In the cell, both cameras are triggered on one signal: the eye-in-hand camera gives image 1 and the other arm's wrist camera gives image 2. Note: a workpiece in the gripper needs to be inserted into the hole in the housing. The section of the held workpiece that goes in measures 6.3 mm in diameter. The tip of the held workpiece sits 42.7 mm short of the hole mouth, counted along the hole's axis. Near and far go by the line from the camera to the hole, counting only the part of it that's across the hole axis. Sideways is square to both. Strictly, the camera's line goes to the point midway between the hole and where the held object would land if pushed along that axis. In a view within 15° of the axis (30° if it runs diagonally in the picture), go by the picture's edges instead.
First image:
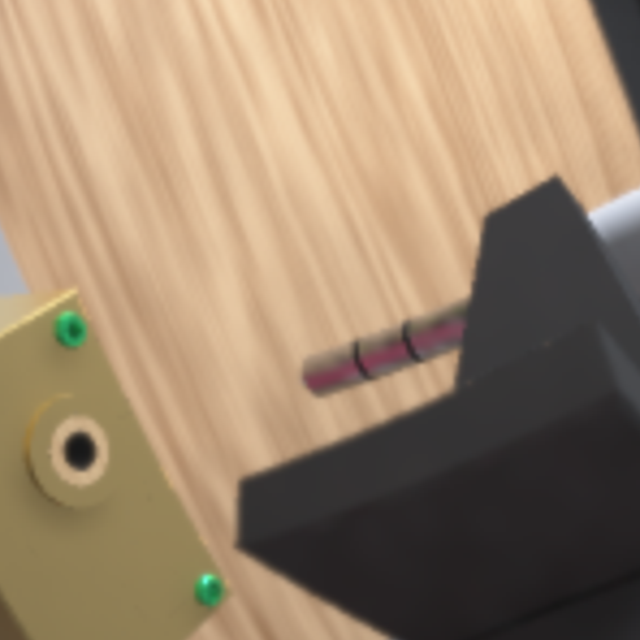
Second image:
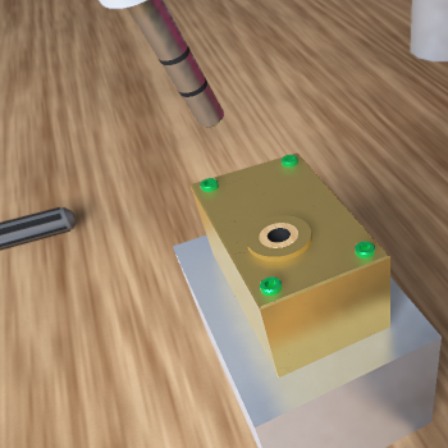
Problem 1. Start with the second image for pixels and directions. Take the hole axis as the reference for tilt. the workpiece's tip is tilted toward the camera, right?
no
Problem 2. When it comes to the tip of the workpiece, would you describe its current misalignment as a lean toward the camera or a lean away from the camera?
Away
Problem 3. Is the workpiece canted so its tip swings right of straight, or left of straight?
Right
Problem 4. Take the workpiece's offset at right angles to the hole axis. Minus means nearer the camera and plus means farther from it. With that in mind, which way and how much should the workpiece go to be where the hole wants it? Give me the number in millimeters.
+8 mm
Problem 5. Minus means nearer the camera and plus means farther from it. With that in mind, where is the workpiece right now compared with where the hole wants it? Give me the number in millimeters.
-8 mm
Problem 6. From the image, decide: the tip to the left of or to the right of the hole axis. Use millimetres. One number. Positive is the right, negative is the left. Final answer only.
-10
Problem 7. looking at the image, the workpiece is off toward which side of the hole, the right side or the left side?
the left side
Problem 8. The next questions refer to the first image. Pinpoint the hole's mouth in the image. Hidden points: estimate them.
(80, 451)
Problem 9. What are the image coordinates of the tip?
(308, 379)
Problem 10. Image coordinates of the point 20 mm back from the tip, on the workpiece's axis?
(436, 333)
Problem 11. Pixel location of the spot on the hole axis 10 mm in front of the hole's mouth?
(120, 453)
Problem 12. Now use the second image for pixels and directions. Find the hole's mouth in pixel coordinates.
(278, 235)
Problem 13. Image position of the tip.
(212, 120)
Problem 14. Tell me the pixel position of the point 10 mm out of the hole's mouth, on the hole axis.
(273, 208)
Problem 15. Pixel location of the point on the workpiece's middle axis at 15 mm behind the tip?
(178, 61)
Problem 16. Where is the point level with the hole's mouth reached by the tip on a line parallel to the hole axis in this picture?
(249, 259)
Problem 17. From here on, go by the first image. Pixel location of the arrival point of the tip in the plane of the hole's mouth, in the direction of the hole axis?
(110, 388)
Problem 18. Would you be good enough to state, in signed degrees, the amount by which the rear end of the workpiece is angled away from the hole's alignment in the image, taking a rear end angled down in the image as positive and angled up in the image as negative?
-13.3°
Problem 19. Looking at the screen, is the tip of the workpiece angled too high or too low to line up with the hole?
Too low
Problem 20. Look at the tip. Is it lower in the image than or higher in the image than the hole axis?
Higher
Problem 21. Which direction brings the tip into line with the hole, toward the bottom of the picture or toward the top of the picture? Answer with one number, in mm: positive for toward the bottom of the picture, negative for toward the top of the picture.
11
